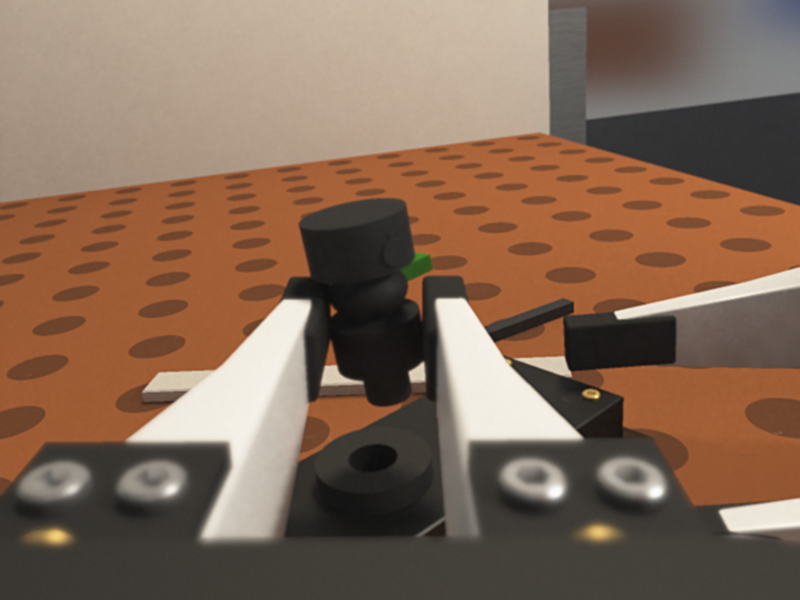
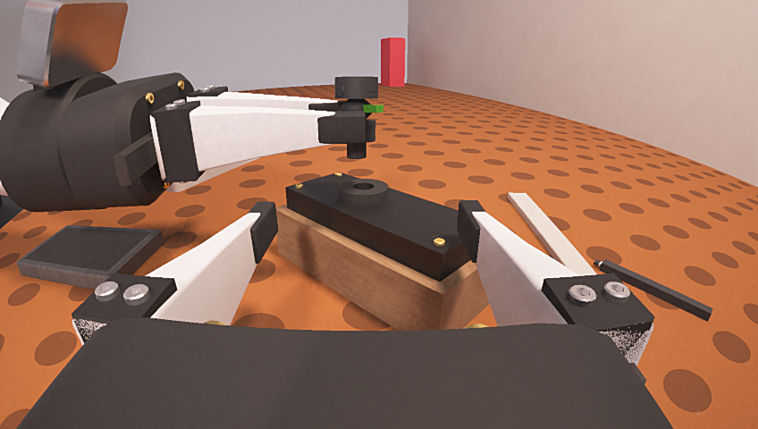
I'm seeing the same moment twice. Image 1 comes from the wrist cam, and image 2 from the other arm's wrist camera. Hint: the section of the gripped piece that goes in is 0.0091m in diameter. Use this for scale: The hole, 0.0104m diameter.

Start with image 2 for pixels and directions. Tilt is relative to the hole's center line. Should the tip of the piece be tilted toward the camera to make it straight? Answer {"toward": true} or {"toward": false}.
{"toward": false}
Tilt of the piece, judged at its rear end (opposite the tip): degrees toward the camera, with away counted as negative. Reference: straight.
-5°
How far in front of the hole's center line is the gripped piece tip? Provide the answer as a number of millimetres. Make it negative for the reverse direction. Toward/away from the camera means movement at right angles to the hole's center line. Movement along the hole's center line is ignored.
+5.1
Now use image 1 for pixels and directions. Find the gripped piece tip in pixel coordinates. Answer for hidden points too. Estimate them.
(389, 395)
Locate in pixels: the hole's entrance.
(373, 457)
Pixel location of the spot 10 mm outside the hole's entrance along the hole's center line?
(368, 415)
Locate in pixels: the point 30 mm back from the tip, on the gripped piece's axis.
(360, 250)
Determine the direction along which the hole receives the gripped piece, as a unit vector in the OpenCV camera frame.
[0.09, 0.93, 0.36]
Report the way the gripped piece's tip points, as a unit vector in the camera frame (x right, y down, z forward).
[0.17, 0.92, 0.35]
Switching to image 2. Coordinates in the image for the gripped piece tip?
(356, 157)
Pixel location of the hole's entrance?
(363, 186)
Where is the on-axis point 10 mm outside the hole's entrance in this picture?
(363, 166)
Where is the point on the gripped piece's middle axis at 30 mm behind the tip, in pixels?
(356, 92)
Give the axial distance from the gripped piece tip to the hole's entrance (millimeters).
15.9 mm
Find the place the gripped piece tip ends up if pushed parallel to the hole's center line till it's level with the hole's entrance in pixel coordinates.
(357, 189)
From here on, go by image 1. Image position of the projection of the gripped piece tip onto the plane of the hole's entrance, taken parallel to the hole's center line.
(397, 464)
